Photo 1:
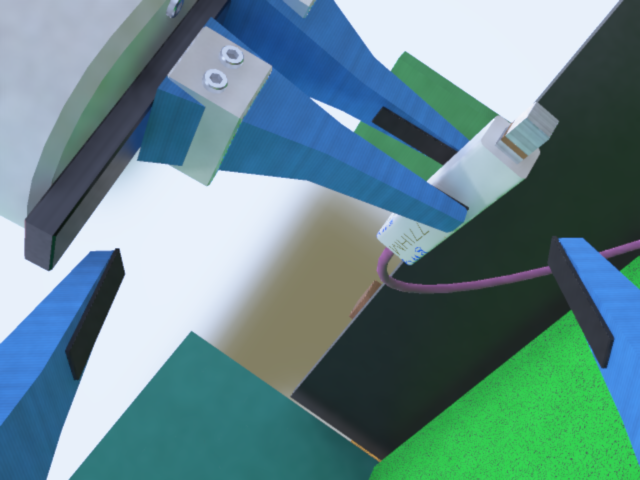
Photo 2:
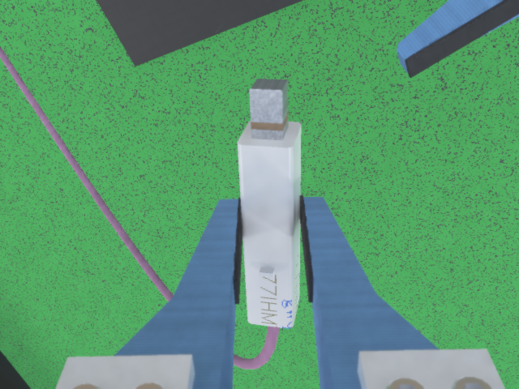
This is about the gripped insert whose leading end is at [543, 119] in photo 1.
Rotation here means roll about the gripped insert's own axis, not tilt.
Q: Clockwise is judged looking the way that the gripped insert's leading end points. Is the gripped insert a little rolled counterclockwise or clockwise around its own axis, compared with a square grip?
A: Counterclockwise
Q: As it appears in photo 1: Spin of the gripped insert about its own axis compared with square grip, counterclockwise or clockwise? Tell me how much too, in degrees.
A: 12° clockwise
